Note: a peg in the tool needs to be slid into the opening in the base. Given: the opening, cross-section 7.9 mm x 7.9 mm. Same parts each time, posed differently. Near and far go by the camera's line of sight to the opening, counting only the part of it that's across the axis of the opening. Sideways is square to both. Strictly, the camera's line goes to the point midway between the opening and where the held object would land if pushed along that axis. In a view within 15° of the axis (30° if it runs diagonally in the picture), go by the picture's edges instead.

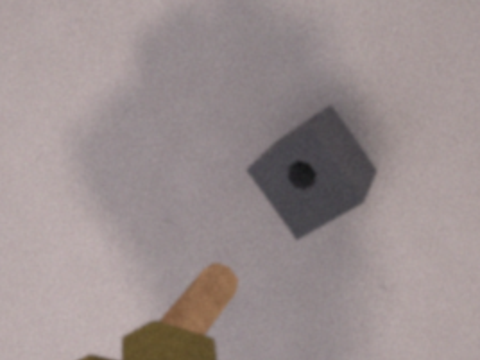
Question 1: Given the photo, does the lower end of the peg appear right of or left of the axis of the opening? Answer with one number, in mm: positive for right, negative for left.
0

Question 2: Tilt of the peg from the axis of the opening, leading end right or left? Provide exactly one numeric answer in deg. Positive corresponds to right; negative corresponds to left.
0

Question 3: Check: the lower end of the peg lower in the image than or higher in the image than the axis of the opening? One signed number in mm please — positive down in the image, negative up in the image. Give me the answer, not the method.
0

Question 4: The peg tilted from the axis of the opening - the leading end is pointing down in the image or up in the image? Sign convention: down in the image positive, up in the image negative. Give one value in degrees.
0

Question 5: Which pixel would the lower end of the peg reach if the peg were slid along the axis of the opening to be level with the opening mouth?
(301,175)

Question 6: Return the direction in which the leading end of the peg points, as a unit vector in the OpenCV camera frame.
[0.48, -0.46, 0.75]

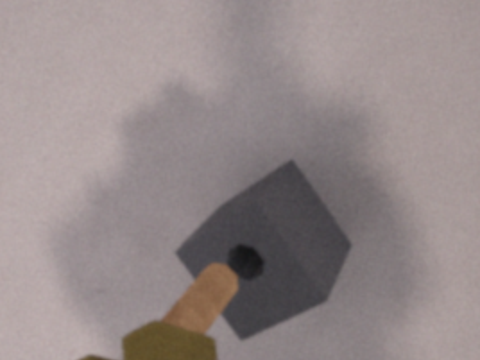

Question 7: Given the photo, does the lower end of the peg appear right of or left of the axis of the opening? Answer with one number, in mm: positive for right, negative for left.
-2

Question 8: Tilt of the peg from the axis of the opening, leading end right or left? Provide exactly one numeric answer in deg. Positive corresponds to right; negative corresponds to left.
0

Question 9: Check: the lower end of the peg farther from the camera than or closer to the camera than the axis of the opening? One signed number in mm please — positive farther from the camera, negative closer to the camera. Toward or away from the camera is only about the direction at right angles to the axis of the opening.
0

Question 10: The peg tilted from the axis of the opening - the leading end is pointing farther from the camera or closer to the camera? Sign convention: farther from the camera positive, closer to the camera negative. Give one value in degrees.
0

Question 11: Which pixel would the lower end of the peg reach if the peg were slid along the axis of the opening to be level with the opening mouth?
(239,256)

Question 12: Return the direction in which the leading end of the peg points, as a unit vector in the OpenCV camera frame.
[0.48, -0.46, 0.75]
